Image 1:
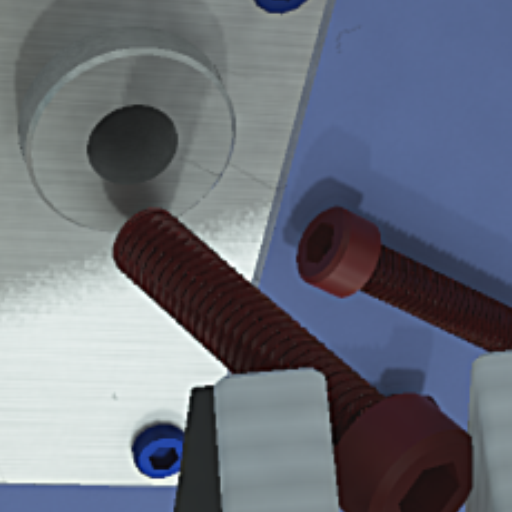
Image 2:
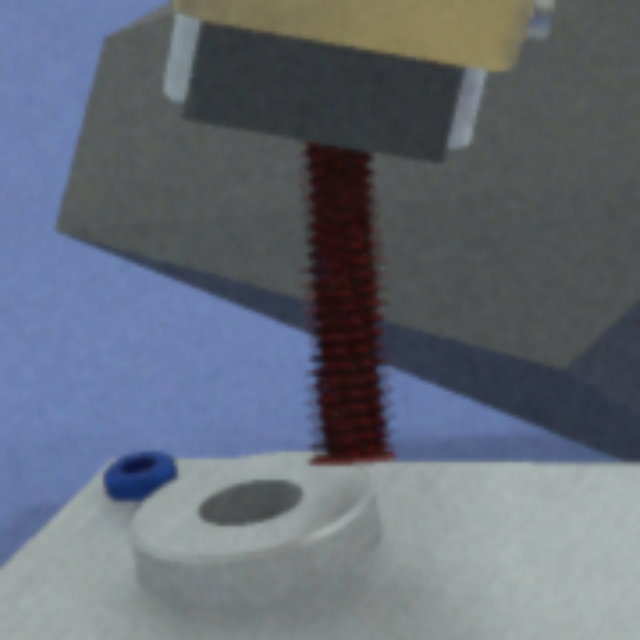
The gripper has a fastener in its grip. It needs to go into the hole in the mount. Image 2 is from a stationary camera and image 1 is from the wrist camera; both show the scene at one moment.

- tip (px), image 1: (143, 239)
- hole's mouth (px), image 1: (132, 145)
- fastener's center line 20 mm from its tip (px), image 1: (301, 380)
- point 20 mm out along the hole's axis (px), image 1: (193, 298)
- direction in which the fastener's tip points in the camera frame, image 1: [-0.54, -0.49, 0.68]
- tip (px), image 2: (352, 462)
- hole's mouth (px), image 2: (250, 502)
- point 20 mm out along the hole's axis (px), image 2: (199, 225)
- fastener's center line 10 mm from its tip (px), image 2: (345, 311)
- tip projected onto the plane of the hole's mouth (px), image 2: (358, 492)
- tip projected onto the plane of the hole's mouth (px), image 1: (137, 224)

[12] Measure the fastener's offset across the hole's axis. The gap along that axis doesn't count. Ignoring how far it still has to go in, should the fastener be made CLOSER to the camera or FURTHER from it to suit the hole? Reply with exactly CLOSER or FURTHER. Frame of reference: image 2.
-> FURTHER

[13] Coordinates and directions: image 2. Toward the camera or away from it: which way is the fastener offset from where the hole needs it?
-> Toward

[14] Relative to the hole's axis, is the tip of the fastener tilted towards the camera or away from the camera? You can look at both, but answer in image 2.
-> towards

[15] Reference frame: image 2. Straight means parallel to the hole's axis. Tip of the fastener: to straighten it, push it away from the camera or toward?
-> Away

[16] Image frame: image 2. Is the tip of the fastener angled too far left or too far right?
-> Too far left

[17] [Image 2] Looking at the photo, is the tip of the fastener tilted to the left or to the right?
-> To the left.

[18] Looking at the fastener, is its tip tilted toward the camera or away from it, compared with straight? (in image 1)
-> toward

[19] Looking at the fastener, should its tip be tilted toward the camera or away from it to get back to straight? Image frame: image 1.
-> away
